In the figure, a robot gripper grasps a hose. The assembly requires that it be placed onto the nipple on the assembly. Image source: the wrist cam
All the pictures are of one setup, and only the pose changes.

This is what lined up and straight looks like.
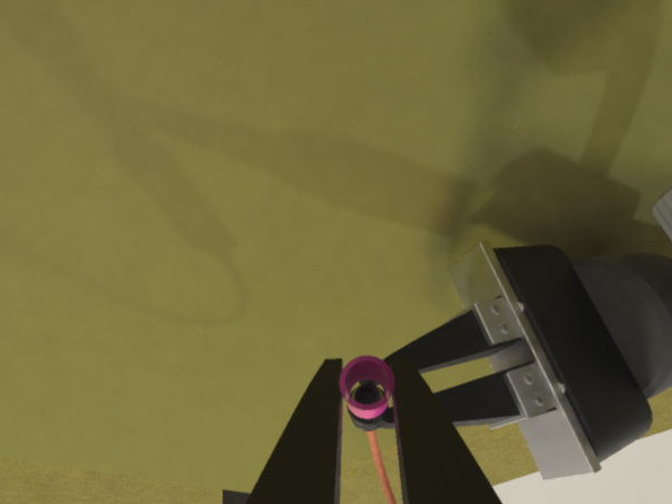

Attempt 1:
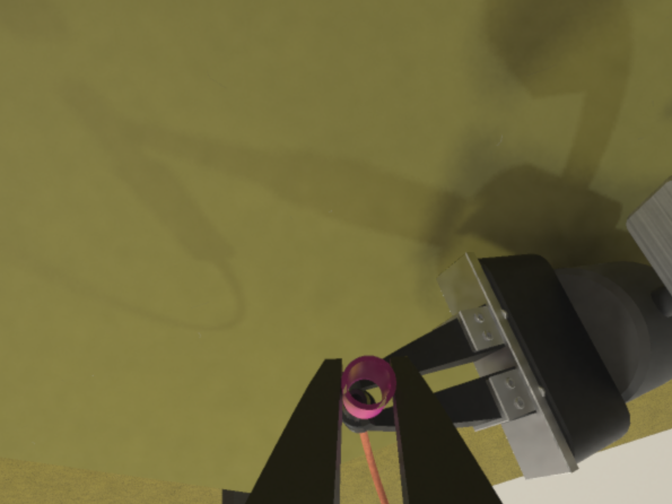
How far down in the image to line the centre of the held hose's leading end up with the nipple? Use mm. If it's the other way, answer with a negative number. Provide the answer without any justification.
0.3
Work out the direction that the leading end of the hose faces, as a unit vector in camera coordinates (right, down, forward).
[-0.02, 0.30, 0.96]

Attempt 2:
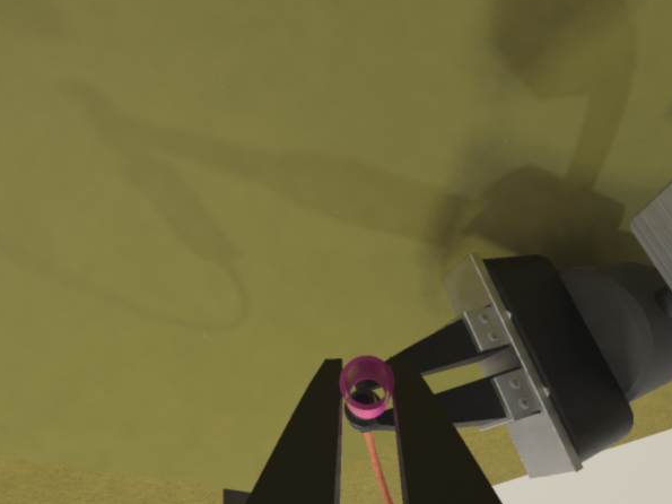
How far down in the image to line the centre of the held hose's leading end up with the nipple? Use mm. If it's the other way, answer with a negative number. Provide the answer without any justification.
0.1
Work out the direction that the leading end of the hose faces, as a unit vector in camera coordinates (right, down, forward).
[0.03, 0.29, 0.96]

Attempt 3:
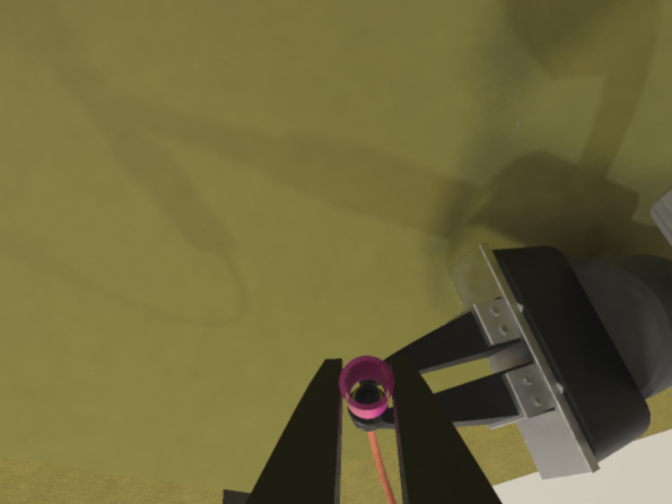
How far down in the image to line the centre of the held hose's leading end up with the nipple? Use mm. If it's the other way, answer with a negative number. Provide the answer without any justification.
0.0
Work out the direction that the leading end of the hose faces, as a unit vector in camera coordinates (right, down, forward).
[0.03, 0.29, 0.96]

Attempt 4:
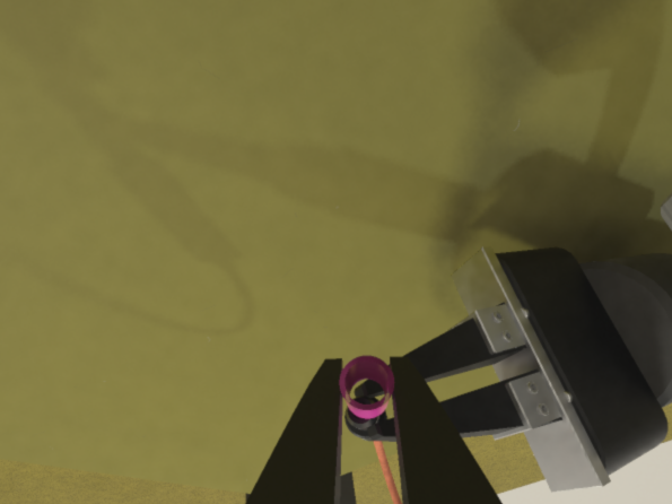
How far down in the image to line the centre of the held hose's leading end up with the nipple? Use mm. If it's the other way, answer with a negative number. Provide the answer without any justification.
3.9
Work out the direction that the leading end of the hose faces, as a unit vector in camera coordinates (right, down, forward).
[0.03, 0.29, 0.96]

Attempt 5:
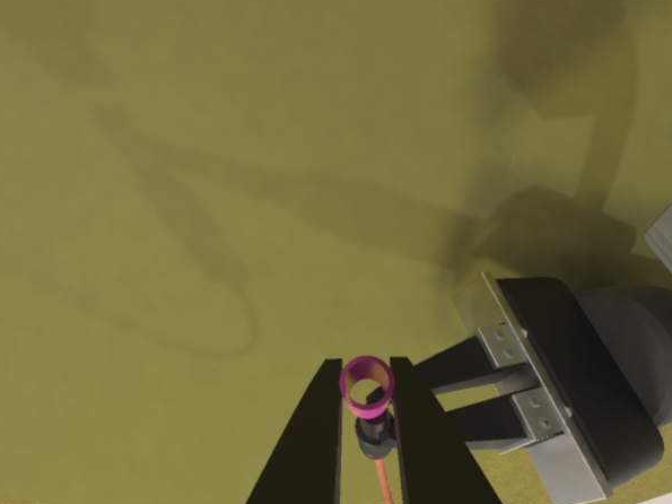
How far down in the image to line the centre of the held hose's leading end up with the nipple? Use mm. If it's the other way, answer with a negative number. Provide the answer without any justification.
3.5
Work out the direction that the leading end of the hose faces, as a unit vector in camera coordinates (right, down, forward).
[0.03, 0.29, 0.96]

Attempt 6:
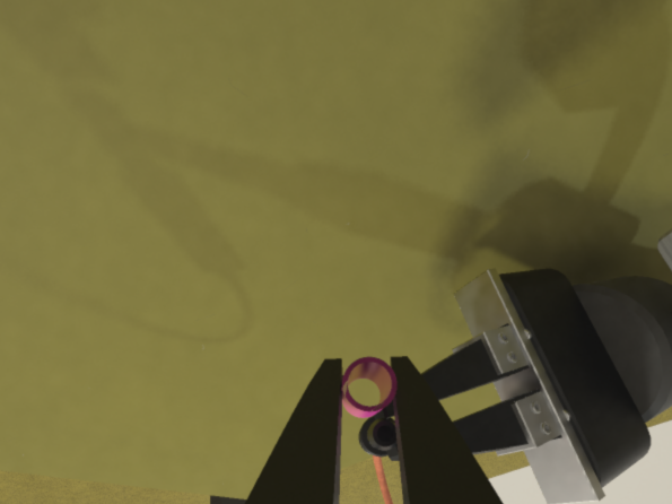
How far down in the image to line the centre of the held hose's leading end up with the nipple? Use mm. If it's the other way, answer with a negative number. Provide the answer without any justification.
10.3
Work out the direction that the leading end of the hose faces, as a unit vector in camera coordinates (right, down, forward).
[-0.04, 0.28, 0.96]

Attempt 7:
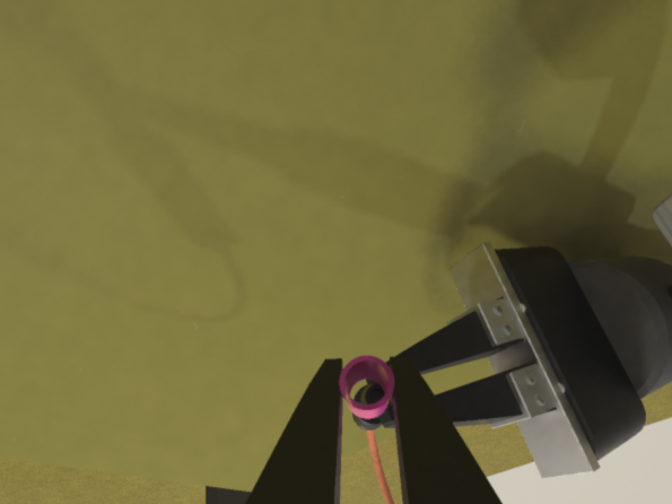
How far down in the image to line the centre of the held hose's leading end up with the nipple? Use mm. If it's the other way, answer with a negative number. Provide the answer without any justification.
0.1
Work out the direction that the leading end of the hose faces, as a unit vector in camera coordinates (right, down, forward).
[0.03, 0.29, 0.96]
